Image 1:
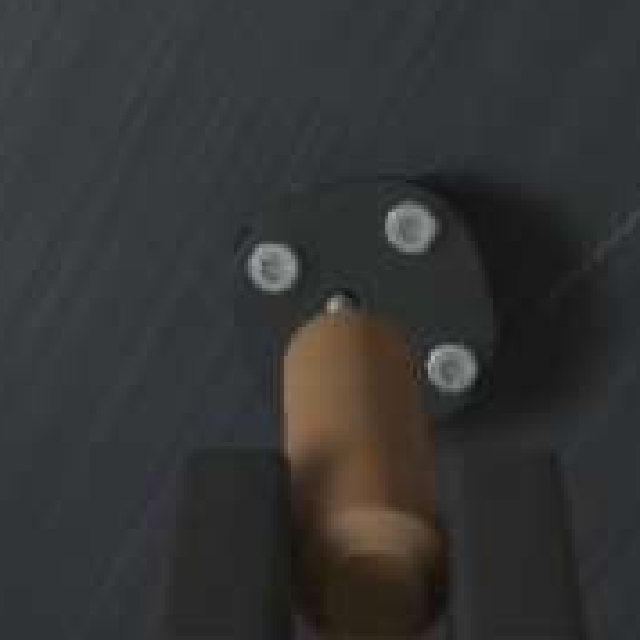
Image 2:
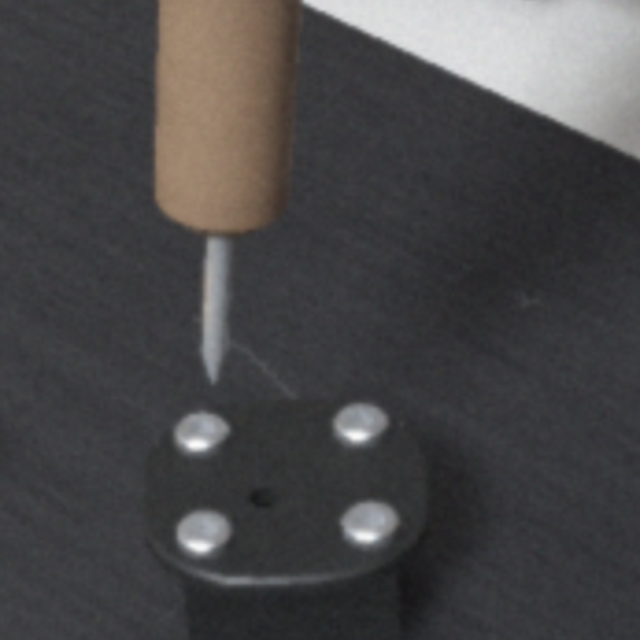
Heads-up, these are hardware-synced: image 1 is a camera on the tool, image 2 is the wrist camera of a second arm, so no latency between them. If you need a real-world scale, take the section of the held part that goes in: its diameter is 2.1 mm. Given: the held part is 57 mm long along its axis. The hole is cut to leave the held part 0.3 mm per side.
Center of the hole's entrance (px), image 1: [343, 302]
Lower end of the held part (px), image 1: [340, 295]
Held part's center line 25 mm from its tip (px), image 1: [352, 404]
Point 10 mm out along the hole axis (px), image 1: [340, 331]
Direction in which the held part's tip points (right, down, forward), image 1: [-0.05, -0.43, 0.90]
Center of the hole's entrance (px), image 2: [264, 497]
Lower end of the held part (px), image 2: [213, 383]
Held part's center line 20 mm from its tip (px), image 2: [223, 172]
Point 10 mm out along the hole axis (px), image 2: [258, 405]
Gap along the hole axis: 11.8 mm
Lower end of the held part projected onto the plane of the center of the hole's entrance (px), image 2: [222, 491]
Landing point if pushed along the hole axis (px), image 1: [343, 263]
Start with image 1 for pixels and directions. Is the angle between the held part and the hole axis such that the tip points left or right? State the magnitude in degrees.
4° left
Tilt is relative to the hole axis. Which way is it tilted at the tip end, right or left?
left
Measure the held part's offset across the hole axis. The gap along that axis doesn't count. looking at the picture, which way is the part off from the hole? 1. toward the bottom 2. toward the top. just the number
2
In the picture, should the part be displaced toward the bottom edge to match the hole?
Yes
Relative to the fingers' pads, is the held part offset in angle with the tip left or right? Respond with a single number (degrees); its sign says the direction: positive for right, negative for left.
-3
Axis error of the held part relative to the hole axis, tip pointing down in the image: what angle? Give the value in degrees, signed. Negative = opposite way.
-5
